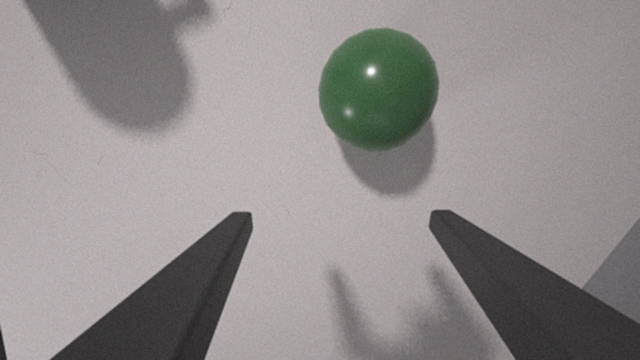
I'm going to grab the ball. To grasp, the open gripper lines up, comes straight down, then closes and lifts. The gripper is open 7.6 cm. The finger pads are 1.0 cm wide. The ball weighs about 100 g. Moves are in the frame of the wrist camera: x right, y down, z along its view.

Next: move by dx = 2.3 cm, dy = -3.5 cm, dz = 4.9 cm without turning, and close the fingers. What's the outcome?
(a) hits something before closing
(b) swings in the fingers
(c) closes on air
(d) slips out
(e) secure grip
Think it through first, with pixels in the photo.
Open fingertips: (310, 150) and (435, 149)
Their height above the table: 4.4 cm
Way in: clear.
The fingers overlap it by 1.1 cm from their tips.
They meet a corner or a slope.
That's too steep for friction to hold.
Answer: d
